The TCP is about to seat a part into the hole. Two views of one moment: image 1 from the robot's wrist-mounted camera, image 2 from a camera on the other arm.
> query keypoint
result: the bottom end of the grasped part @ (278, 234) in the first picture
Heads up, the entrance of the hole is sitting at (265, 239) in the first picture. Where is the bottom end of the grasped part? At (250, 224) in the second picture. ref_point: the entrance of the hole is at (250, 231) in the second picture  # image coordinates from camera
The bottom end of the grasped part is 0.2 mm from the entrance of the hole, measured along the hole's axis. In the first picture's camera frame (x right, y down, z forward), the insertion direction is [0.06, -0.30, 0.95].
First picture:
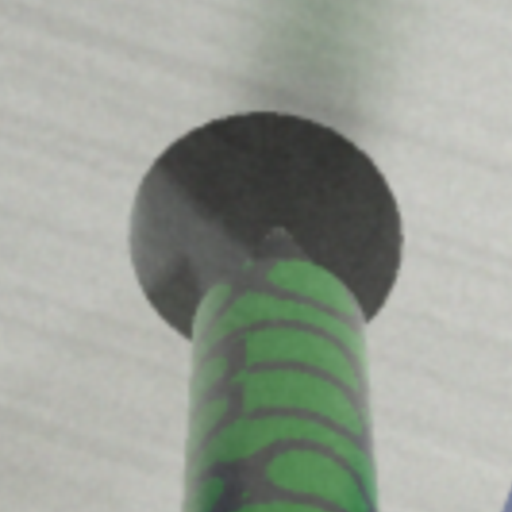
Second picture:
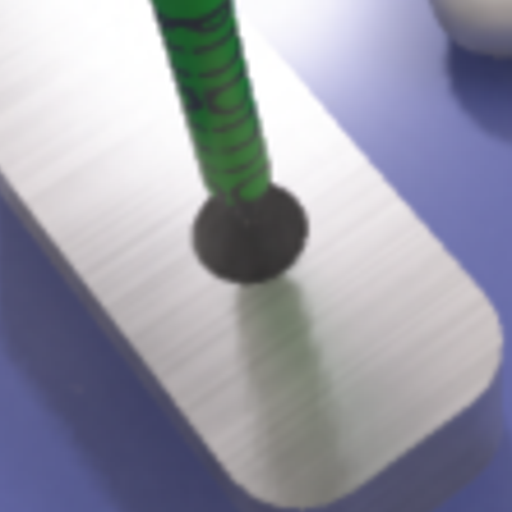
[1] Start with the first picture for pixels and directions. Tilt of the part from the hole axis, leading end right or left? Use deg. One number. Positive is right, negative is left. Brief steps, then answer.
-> Leading end at (278, 234)
30 mm back along its center line: (280, 456)
If it were straight, that would be at (254, 468)
The difference has a component of 24.0 px right
At about 18.61 px/mm, that's 24.0 / 18.61 = 1.3 mm
Its tail end leans asin(1.3 / 30) = 2° that way, so its leading end points left
Final answer: -2
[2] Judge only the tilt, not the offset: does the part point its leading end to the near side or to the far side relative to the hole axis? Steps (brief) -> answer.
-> Leading end at (278, 234)
30 mm back along its center line: (280, 456)
If it were straight, that would be at (254, 468)
The difference has a component of 14.4 px to the near side
At about 16.55 px/mm, that's 14.4 / 16.55 = 0.9 mm
Its tail end leans asin(0.9 / 30) = 2° that way, so its leading end points to the far side
Final answer: Far side
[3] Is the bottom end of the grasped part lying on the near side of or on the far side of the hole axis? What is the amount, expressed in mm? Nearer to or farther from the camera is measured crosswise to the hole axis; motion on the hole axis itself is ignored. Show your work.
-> The first picture: leading end at (278, 234), hole at (265, 239)
The second picture: leading end at (250, 224), hole at (250, 231)
Let g be the gap along the axis, d the offset away from the first picture's camera, and s the offset to the right in the first picture
s ≈ 0.8 mm
In the first picture it looks -0.4 mm out along the axis: 0.42 g + 0.91 d = -0.4
In the second picture it looks 0.9 mm out along the axis: 0.46 g - 0.75 d + 0.48 s = 0.9
Solving: g = 0.2 mm, d = -0.5 mm
Final answer: Near side, 0.5 mm
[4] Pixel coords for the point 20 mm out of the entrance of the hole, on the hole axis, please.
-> (248, 386)
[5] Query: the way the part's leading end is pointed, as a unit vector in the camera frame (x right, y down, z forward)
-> [0.02, -0.28, 0.96]
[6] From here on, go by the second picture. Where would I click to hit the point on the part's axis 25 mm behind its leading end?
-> (227, 137)
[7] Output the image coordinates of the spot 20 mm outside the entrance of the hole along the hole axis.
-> (230, 169)
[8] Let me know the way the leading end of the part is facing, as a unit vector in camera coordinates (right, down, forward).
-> [0.02, 0.51, 0.86]
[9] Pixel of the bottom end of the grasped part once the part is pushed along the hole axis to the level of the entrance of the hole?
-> (250, 225)
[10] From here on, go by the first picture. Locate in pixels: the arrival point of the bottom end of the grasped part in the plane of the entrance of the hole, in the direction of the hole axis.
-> (278, 233)
